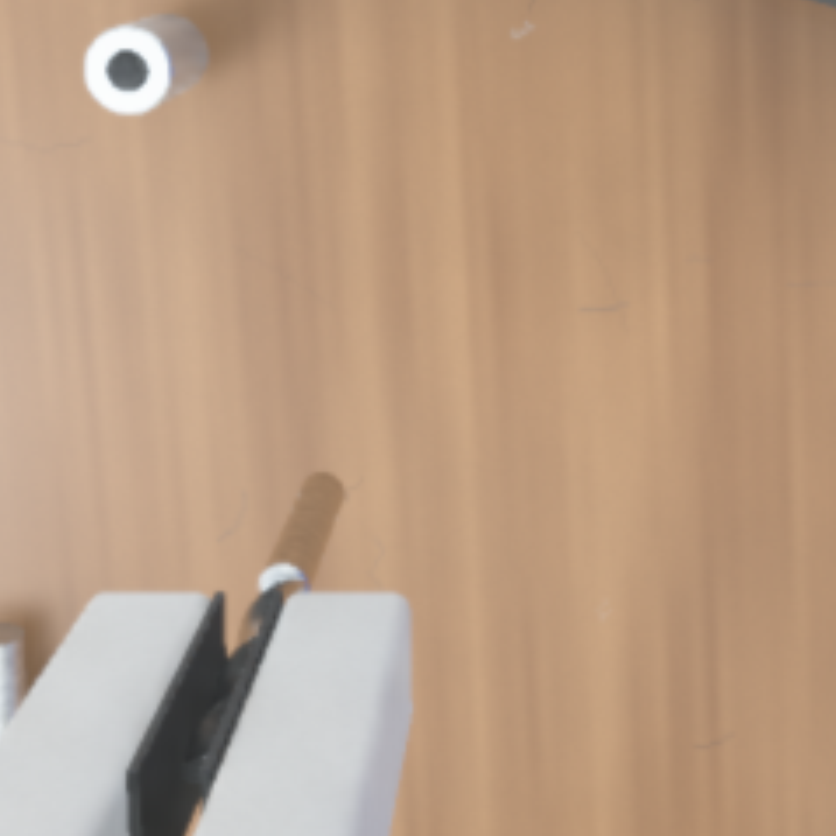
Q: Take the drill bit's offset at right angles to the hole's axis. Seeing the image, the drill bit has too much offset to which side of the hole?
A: The right
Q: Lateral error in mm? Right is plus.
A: 23.8 mm
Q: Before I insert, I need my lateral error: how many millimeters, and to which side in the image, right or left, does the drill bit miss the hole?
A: 23.8 mm, right
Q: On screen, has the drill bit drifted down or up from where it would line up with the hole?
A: Down
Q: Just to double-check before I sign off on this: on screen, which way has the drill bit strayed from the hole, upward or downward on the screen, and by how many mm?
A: Downward, 41.9 mm
